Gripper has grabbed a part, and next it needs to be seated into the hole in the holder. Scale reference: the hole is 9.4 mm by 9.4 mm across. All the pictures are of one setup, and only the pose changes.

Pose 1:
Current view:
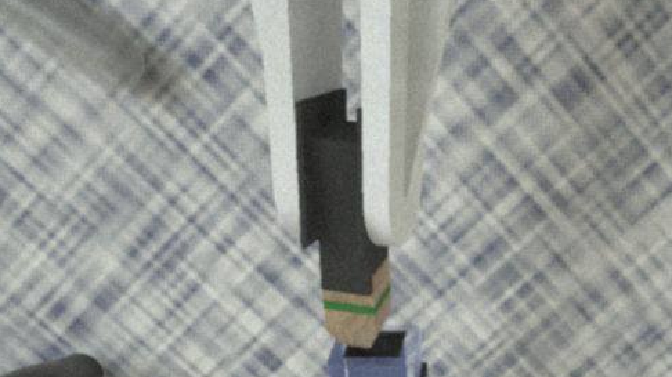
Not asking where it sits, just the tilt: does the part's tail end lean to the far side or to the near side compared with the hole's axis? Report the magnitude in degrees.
4 degrees to the near side

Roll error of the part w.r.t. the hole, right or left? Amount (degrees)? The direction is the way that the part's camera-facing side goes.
10 degrees left
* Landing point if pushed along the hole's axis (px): (360, 344)

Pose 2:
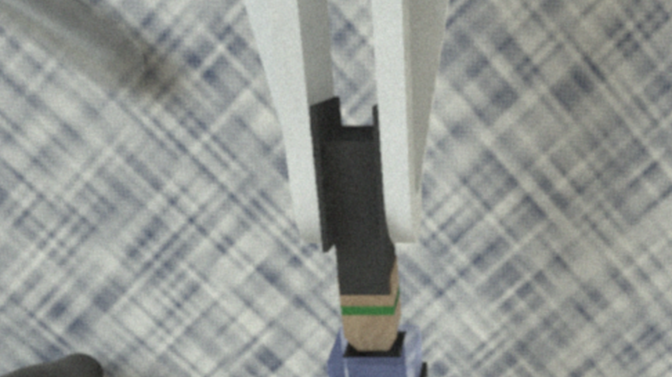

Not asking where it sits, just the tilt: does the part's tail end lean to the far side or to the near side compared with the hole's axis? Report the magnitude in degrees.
0 degrees

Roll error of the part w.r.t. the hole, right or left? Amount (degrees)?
0 degrees
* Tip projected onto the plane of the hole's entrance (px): (375, 343)

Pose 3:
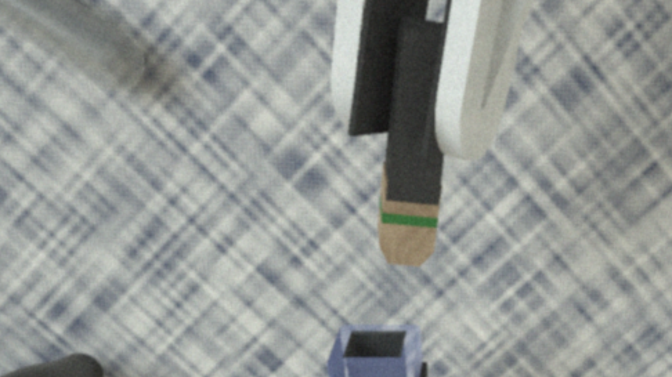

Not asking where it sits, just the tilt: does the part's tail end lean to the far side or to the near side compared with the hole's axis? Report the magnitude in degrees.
2 degrees to the near side

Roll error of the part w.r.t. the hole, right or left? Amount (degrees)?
10 degrees right
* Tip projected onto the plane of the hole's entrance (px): (409, 340)

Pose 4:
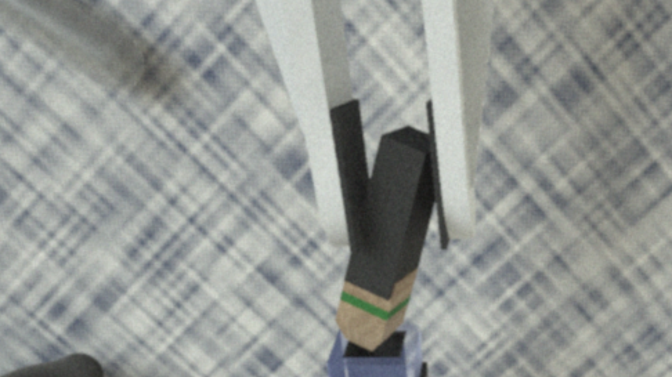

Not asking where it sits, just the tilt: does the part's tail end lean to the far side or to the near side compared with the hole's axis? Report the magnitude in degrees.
4 degrees to the near side

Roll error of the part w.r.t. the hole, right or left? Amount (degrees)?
19 degrees left
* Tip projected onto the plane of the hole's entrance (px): (366, 344)

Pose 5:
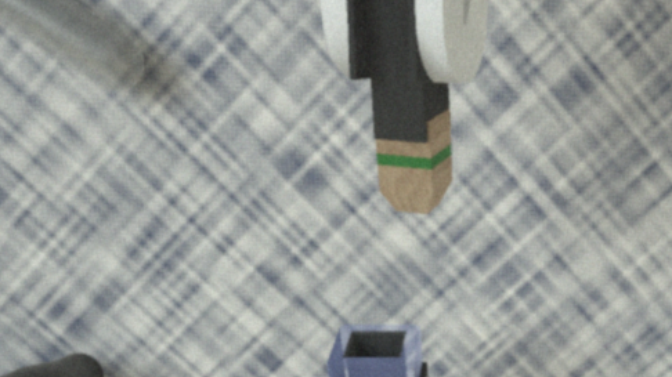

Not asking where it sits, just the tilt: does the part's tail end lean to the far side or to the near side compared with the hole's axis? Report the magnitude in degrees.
1 degree to the far side

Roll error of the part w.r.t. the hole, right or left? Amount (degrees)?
17 degrees left
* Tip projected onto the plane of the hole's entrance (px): (426, 344)

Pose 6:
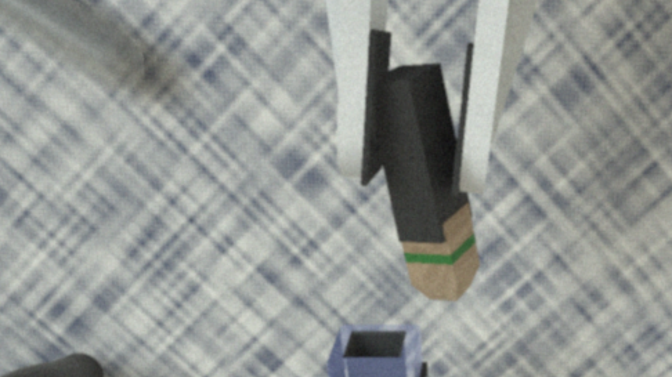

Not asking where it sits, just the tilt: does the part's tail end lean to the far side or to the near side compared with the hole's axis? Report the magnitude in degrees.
0 degrees

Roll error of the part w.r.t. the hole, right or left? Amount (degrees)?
24 degrees left
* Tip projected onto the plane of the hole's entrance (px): (451, 340)

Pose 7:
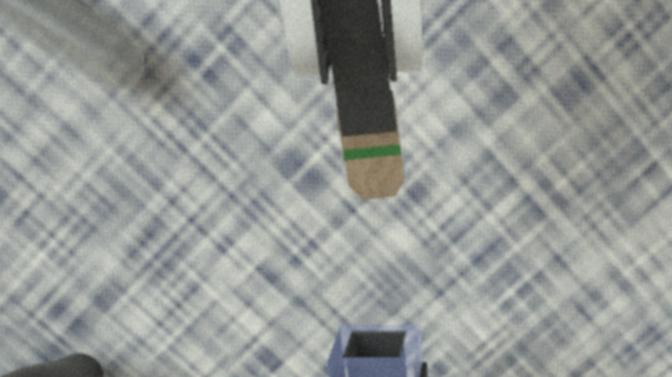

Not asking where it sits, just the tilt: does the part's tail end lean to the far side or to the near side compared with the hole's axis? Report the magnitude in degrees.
8 degrees to the near side

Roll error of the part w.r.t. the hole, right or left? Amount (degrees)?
9 degrees right
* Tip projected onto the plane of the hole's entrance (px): (390, 333)

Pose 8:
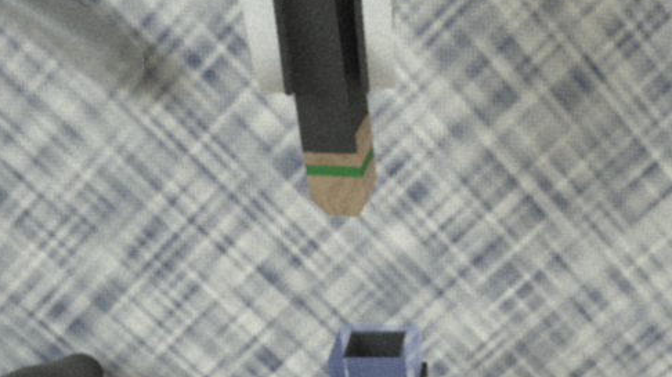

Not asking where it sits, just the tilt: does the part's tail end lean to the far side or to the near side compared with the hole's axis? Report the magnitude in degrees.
7 degrees to the near side

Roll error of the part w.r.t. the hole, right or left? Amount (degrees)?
5 degrees left
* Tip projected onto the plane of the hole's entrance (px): (360, 333)
